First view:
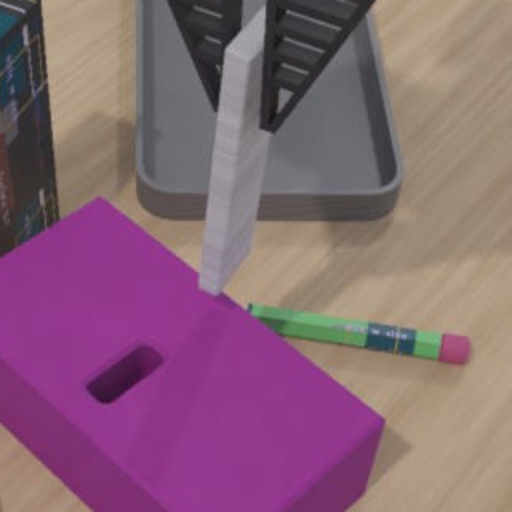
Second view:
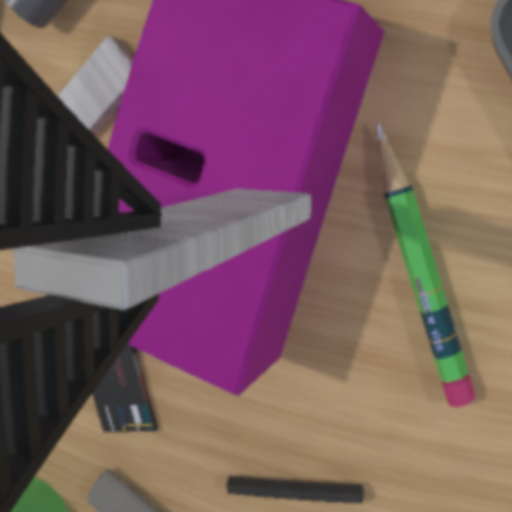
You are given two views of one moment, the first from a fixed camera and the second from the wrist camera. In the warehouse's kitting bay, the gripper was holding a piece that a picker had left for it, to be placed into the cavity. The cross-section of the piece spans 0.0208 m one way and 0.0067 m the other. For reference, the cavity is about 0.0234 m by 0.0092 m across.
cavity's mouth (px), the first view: (125, 370)
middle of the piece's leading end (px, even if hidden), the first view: (224, 269)
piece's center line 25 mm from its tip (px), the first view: (233, 209)
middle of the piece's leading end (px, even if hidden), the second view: (272, 203)
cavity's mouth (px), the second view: (166, 157)
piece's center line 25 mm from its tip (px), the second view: (233, 217)
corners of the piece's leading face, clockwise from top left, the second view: (238, 191), (308, 196), (308, 216), (238, 210)
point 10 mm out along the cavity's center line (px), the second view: (149, 157)
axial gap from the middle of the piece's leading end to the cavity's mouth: 11.9 mm
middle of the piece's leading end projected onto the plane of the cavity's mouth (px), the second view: (287, 200)
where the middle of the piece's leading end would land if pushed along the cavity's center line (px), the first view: (222, 296)
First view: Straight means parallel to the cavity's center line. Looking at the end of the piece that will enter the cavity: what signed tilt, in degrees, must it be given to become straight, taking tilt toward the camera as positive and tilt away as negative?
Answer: 2.0°
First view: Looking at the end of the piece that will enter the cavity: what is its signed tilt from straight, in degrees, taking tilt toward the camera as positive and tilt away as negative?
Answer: -2.0°
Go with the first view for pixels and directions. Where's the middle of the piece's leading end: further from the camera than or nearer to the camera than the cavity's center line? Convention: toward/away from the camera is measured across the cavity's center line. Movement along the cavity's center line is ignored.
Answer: further
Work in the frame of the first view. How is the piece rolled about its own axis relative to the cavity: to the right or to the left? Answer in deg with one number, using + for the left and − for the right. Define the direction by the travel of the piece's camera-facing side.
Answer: -16.0
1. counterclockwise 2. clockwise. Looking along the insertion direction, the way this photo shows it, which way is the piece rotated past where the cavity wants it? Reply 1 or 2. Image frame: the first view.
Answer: 1
